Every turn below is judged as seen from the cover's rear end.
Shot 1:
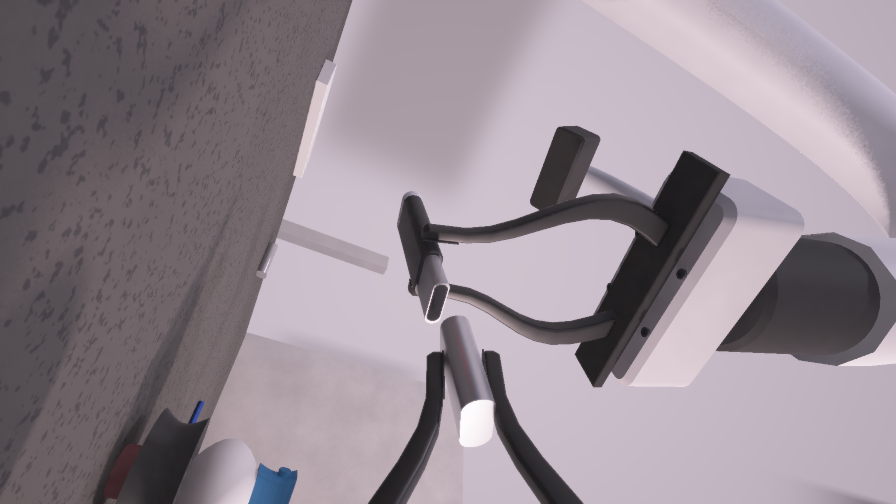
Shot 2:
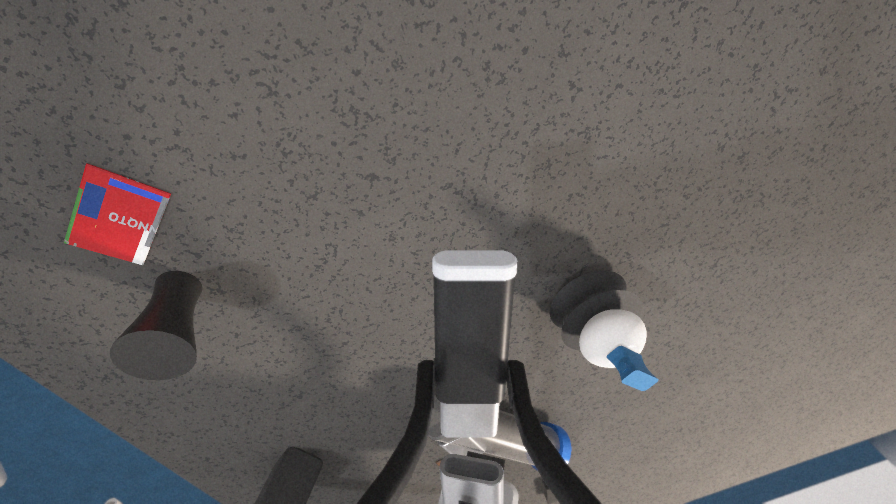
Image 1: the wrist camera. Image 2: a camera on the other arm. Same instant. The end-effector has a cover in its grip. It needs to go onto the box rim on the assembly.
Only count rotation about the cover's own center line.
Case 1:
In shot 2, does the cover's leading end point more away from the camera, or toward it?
toward
